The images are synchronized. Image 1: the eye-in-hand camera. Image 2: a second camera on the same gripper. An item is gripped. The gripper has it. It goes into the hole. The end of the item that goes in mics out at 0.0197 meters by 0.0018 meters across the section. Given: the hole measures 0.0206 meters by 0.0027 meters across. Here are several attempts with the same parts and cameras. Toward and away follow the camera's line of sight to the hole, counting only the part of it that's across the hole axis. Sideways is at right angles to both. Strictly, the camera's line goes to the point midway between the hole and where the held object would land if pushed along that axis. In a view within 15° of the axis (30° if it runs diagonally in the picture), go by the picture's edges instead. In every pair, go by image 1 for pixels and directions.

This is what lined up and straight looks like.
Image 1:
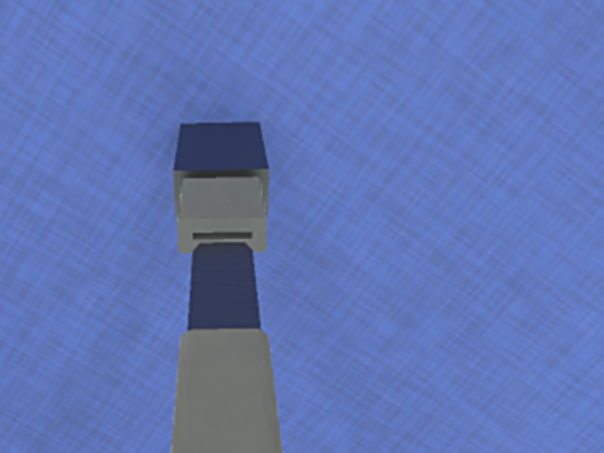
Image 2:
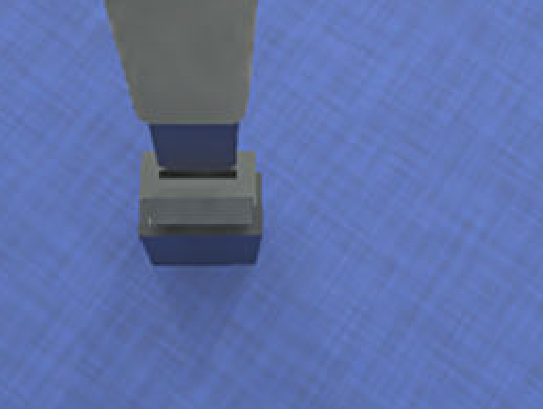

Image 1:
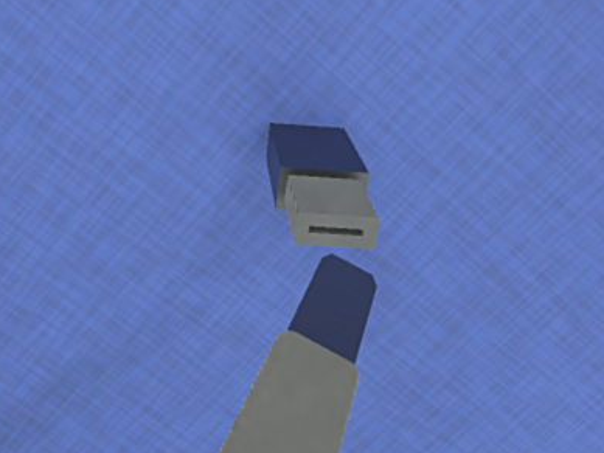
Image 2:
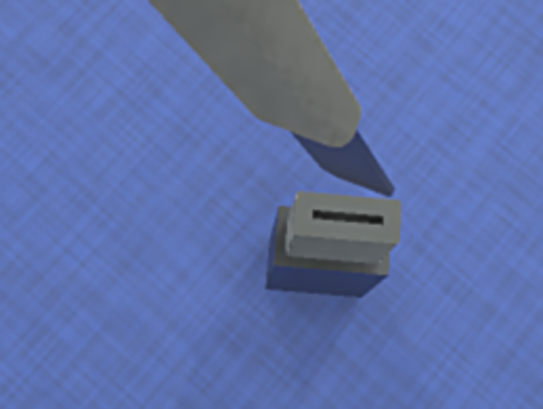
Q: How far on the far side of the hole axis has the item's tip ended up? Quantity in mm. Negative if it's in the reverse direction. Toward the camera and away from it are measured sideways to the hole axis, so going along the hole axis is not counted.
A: -2.0
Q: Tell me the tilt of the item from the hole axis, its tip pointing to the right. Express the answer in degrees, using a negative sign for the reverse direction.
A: 15
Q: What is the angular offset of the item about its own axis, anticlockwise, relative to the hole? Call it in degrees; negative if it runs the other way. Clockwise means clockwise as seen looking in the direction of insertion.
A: -19
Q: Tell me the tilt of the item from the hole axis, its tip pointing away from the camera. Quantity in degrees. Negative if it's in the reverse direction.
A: 8
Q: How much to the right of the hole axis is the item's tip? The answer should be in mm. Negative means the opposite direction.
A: 0.9
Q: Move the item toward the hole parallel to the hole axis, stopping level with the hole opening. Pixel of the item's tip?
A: [337, 225]
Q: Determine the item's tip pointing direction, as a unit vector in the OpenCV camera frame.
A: [0.30, -0.32, 0.90]
